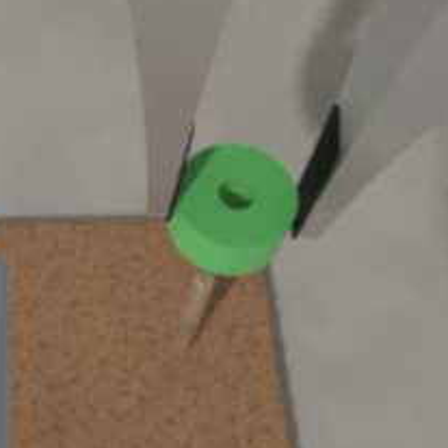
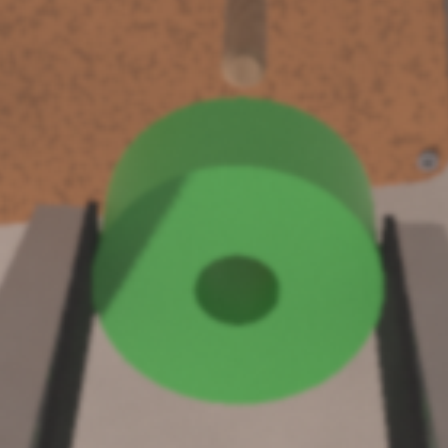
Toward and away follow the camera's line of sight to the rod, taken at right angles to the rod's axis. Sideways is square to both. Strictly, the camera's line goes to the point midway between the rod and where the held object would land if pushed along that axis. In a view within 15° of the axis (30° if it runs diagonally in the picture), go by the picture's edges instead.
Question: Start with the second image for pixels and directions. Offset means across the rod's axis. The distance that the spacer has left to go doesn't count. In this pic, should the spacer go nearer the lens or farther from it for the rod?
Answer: Nearer
